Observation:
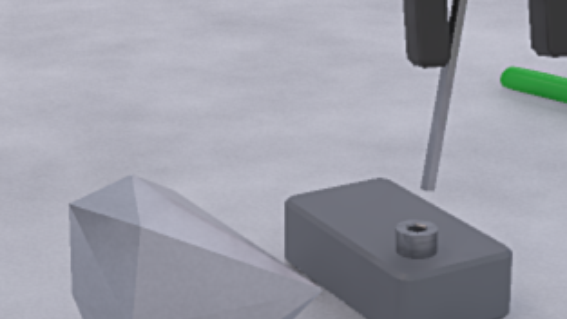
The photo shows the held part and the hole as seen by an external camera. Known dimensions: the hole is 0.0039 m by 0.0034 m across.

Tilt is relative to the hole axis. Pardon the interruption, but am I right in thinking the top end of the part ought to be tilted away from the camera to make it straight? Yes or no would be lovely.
No

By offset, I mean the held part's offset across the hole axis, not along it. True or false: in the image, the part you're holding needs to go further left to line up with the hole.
True

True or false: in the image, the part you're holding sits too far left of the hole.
False

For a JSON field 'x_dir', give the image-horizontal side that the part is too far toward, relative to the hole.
right

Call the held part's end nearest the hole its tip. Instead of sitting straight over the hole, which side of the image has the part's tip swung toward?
Left

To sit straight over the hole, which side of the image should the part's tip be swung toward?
Right
